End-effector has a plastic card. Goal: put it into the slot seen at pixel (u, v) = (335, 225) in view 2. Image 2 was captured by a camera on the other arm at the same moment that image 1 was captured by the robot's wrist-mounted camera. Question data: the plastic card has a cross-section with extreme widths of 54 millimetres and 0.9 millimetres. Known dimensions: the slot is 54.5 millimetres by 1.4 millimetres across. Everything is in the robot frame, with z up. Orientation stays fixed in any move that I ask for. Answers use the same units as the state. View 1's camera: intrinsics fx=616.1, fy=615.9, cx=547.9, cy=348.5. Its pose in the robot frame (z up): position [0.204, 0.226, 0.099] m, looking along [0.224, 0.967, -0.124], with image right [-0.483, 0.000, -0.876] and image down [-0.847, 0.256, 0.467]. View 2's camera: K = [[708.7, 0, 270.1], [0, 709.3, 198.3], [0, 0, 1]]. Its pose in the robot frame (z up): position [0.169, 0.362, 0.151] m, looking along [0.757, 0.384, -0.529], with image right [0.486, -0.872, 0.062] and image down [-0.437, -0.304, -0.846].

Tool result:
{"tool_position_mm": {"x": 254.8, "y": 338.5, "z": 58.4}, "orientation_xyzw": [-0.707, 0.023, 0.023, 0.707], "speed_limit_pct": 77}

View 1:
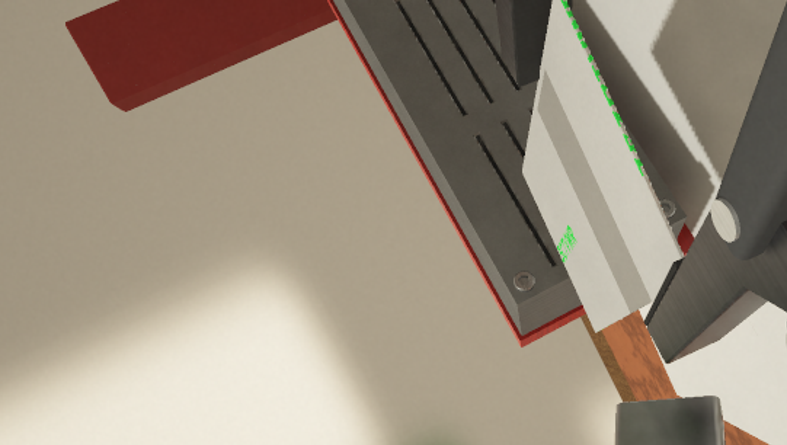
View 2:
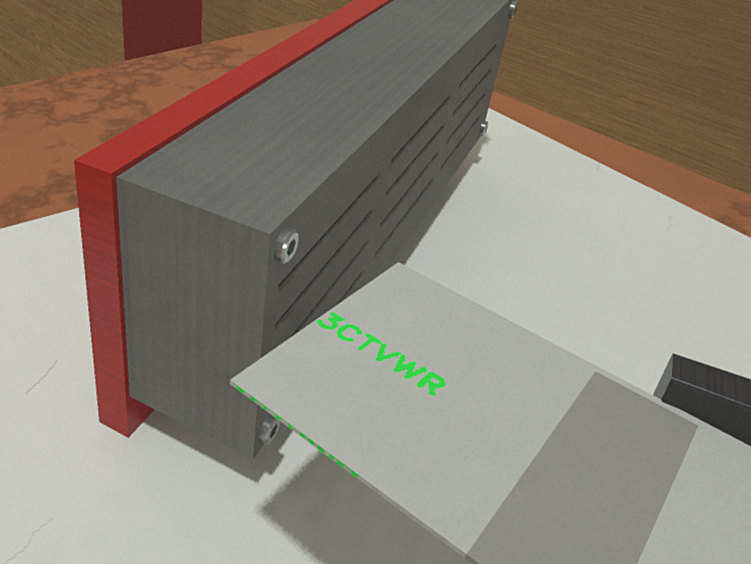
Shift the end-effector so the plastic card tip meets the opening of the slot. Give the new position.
{"x": 282.8, "y": 349.1, "z": 59.7}

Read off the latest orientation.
[-0.707, 0.023, 0.023, 0.707]

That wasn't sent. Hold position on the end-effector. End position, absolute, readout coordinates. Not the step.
{"x": 254.8, "y": 338.5, "z": 58.4}
